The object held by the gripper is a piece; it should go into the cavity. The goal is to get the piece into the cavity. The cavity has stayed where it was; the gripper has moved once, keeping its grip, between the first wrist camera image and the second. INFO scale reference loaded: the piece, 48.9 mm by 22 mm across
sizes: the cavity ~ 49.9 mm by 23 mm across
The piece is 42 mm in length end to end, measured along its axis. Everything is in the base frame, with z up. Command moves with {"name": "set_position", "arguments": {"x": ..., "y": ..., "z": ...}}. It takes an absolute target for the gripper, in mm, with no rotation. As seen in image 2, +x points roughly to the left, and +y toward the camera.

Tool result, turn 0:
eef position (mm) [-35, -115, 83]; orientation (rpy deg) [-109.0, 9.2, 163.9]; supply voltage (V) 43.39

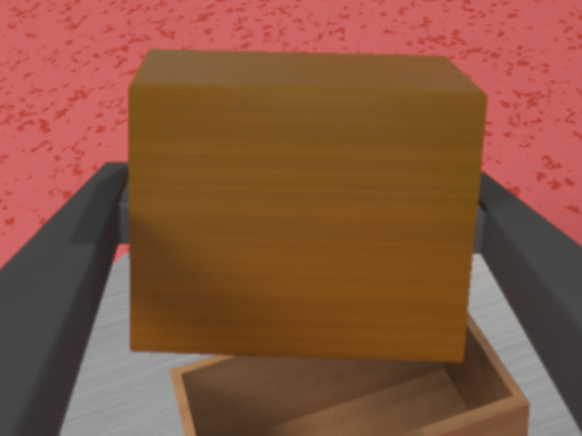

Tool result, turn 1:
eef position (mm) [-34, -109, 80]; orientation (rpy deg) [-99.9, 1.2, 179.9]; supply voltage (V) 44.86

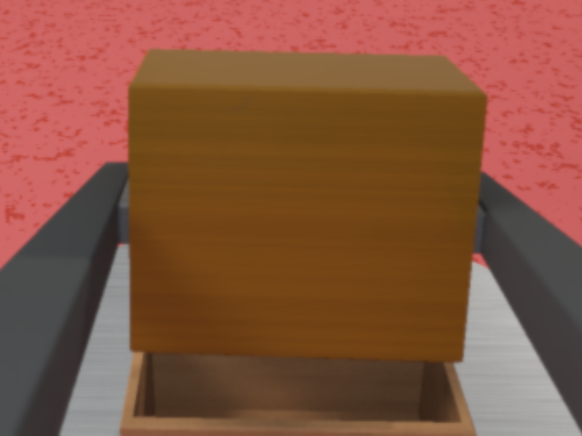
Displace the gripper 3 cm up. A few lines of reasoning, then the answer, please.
Now at [-34, -109, 80]
Move by [0, 0, 30]
x: -34 + 0 = -34
y: -109 + 0 = -109
z: 80 + 30 = 110
Answer: {"name": "set_position", "arguments": {"x": -34, "y": -109, "z": 110}}
